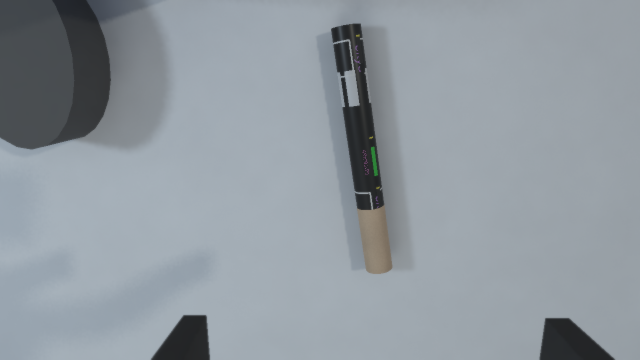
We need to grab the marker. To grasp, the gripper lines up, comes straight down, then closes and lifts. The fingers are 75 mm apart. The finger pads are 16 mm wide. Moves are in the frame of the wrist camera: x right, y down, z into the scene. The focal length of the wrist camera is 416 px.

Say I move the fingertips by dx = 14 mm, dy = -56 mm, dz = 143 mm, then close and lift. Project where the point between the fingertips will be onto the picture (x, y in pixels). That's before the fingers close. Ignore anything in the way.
(365, 148)

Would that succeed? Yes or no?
Yes

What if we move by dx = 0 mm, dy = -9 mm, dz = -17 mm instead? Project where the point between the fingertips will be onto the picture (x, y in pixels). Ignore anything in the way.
(385, 335)

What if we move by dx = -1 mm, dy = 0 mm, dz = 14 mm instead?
(363, 326)

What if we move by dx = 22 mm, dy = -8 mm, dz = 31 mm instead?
(432, 279)

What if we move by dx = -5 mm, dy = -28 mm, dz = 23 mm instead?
(345, 215)
